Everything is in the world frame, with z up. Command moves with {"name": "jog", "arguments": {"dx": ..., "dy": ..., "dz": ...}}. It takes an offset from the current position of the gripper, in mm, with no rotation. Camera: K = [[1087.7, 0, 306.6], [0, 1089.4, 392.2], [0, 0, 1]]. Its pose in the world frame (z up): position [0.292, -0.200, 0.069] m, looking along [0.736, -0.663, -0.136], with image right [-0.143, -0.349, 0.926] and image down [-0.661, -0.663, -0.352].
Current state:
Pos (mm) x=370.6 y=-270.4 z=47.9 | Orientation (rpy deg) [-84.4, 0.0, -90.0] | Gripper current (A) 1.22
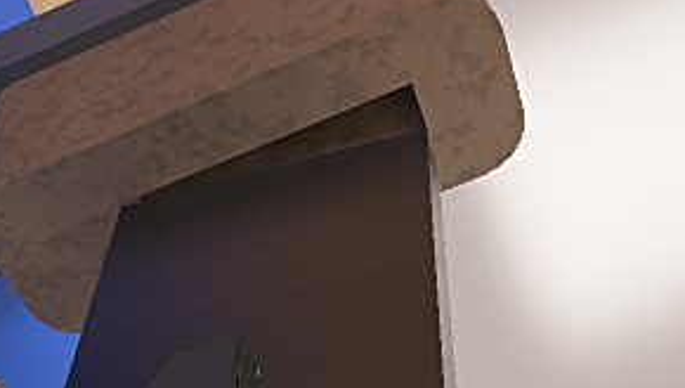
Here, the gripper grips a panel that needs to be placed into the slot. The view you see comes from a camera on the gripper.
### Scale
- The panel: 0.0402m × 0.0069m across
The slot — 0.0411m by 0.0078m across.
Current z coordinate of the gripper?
47.9 mm
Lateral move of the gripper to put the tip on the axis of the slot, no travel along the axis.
{"name": "jog", "arguments": {"dx": 0.0, "dy": -0.3, "dz": 0.0}}
